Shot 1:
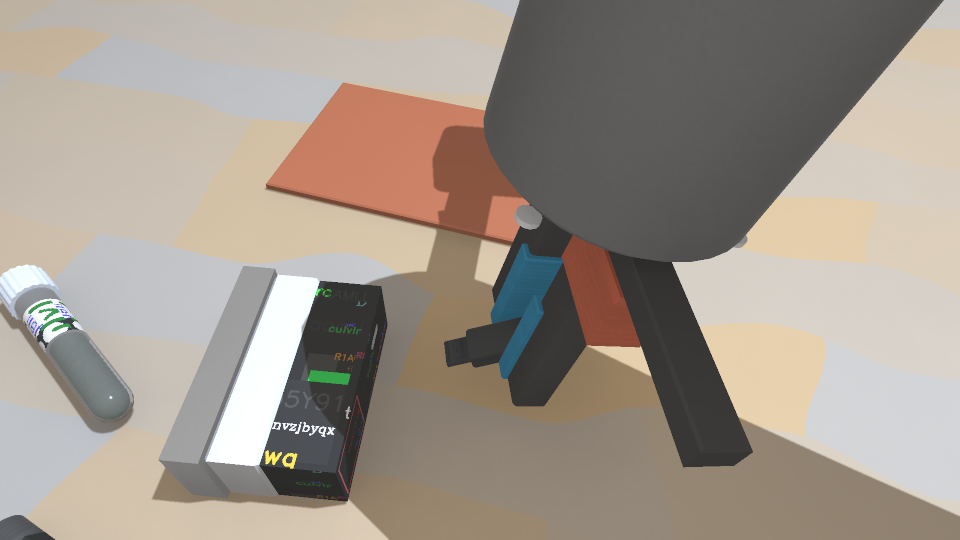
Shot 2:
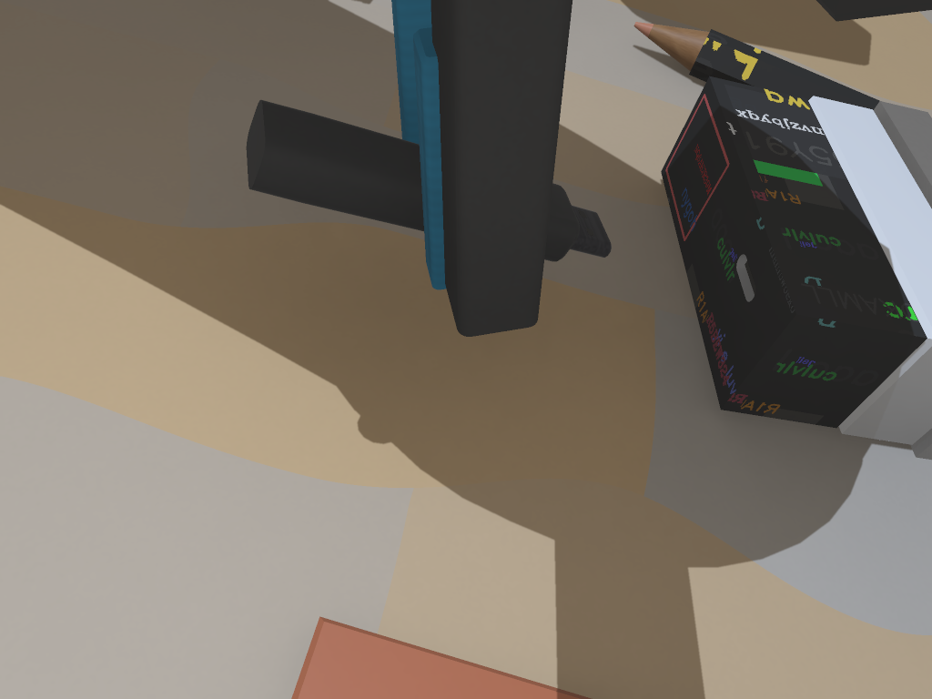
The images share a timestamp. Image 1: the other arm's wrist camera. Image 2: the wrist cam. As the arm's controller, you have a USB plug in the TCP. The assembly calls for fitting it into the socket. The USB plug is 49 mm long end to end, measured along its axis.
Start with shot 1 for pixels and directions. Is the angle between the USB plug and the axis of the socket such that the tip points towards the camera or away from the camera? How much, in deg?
5° away

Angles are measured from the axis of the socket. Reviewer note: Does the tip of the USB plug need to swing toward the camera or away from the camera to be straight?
The tip needs to swing 5° toward the camera.

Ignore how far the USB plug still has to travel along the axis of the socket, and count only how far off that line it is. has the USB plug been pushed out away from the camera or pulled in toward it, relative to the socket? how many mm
pulled in toward the camera, 1.7 mm

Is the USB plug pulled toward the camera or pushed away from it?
pulled

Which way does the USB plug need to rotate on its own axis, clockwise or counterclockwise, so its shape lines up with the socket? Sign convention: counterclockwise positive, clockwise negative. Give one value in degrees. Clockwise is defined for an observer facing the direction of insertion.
-1

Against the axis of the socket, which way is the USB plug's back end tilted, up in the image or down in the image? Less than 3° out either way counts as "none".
up

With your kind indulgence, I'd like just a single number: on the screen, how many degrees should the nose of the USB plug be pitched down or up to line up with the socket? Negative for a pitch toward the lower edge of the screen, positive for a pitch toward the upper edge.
+18°
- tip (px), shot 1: (445,354)
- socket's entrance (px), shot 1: (374,336)
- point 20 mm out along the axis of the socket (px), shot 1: (443,342)
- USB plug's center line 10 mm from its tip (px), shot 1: (479,346)
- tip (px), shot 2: (600,234)
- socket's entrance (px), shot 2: (745,277)
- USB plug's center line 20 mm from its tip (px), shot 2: (477,202)
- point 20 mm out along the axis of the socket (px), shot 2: (612,252)
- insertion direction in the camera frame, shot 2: [0.97, 0.16, 0.16]
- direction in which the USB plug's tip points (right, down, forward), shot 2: [0.88, 0.14, 0.46]
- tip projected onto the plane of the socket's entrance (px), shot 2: (739,261)
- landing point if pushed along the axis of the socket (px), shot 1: (372,347)
